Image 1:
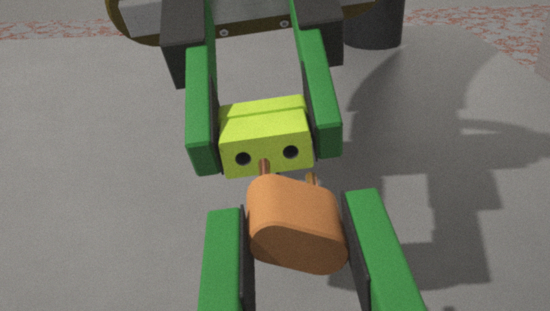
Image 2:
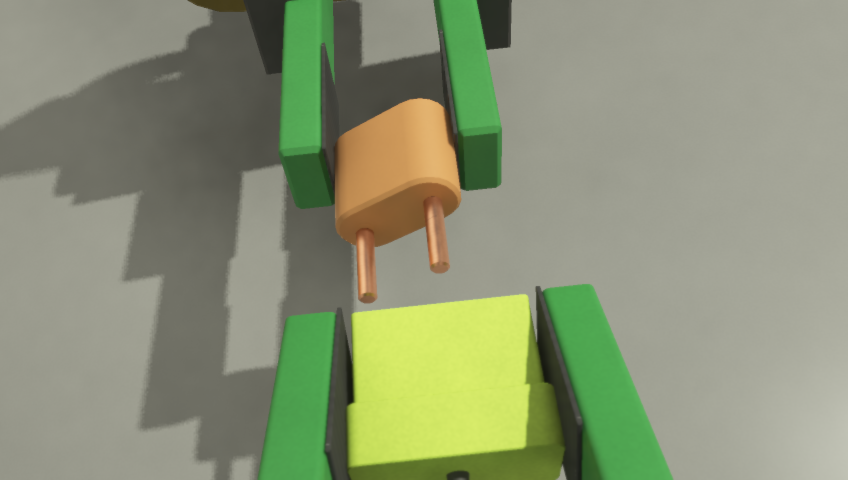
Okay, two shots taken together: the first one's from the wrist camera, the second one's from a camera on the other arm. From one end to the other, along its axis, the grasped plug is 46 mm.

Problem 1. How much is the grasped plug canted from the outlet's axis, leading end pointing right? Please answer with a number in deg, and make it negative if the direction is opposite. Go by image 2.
0.0

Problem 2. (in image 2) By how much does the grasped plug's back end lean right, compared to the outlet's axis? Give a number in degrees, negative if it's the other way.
0.0

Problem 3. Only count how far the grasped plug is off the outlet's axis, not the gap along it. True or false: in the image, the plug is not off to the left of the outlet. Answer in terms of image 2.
False

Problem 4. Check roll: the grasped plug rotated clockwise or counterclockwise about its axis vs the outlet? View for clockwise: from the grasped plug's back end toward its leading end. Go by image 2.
Clockwise

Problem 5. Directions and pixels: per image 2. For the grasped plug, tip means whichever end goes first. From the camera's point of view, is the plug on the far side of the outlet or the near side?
The far side

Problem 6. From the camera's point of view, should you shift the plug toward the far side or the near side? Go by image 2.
The near side

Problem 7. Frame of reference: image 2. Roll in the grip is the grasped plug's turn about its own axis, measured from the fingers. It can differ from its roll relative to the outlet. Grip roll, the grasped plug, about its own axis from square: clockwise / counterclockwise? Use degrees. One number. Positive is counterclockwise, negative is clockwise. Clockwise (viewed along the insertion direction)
-28.1
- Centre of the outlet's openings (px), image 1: (266, 155)
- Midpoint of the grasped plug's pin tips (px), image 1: (287, 169)
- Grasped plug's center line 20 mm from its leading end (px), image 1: (292, 200)
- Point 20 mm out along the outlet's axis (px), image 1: (269, 183)
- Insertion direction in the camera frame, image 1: [-0.05, -0.51, 0.86]
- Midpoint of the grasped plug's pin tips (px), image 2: (403, 284)
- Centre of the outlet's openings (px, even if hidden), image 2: (441, 324)
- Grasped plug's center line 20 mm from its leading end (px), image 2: (397, 213)
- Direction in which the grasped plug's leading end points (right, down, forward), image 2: [0.08, 0.80, -0.59]
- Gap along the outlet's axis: 11.2 mm
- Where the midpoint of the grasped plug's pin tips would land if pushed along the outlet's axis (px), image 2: (406, 329)
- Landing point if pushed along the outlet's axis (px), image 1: (285, 154)
